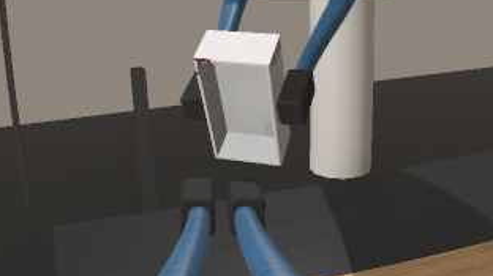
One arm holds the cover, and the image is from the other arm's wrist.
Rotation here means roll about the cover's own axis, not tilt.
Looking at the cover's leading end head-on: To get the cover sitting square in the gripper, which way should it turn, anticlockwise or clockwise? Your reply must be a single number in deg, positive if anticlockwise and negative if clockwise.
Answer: 4
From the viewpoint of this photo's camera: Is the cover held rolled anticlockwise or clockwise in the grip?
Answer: clockwise
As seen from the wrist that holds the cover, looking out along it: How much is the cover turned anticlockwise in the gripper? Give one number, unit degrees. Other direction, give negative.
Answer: 4
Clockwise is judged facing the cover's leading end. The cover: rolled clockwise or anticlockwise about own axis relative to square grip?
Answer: clockwise
